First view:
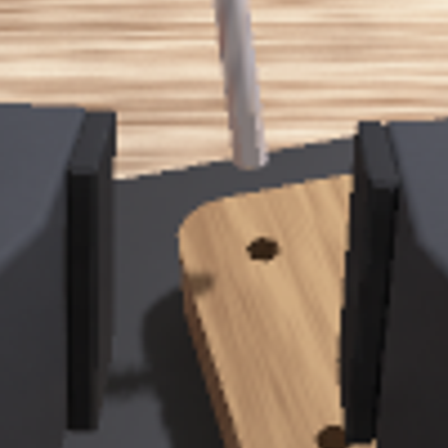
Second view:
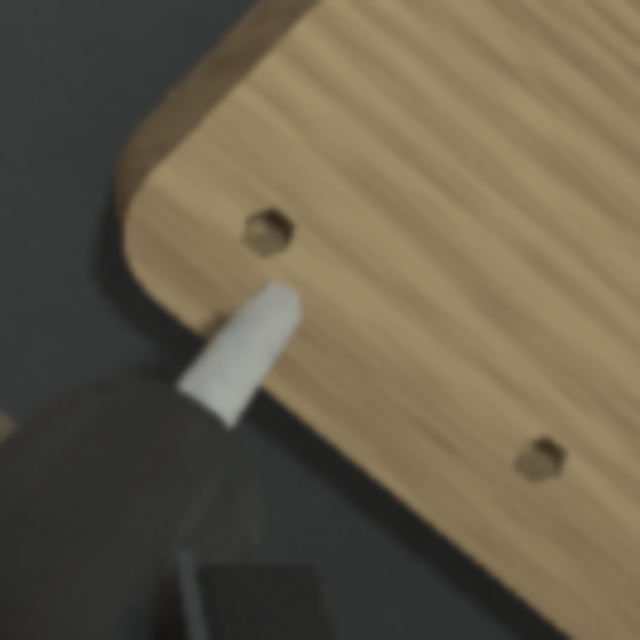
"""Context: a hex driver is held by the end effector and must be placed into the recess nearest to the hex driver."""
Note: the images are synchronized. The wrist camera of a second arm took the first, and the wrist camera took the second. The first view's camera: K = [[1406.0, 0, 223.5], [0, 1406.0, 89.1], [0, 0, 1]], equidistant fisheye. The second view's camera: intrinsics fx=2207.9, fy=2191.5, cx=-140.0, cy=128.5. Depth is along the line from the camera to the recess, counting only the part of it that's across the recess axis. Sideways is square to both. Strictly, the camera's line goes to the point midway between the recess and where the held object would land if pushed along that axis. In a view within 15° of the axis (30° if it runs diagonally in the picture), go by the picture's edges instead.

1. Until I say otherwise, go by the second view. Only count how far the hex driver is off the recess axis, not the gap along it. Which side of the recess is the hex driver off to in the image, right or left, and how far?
Left, 1.8 mm
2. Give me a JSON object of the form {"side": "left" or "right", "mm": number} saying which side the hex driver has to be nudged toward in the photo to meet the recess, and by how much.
{"side": "right", "mm": 1.8}
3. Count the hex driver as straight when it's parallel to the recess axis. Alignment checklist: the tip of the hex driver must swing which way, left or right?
left
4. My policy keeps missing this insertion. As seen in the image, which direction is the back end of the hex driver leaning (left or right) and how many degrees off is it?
Left, 10 degrees
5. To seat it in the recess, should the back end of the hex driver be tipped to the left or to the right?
right
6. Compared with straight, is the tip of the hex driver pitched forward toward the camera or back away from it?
The tip is pitched back away from the camera.
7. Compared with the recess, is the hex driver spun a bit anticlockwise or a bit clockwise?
anticlockwise
